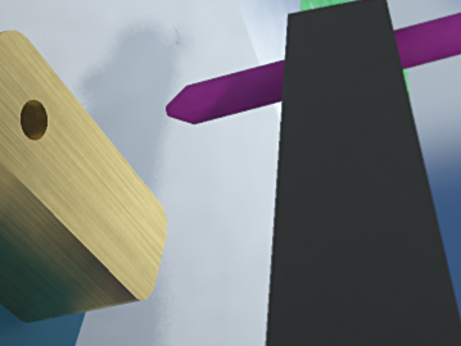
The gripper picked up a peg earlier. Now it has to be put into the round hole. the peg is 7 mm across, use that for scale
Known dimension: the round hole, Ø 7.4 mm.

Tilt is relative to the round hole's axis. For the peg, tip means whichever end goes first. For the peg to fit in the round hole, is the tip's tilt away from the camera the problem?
No
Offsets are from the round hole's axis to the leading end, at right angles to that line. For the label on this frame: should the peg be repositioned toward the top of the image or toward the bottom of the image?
Top
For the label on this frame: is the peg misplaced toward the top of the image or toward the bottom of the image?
Bottom
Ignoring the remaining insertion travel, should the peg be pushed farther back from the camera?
Yes.
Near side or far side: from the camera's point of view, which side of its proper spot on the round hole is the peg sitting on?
Near side
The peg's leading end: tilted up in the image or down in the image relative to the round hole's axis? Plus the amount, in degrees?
down, 2 deg
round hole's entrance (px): [34, 119]
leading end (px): [168, 110]
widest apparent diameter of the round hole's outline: 41 px
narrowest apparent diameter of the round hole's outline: 27 px
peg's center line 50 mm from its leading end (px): [441, 38]
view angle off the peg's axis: 66 deg
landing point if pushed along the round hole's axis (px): [34, 140]
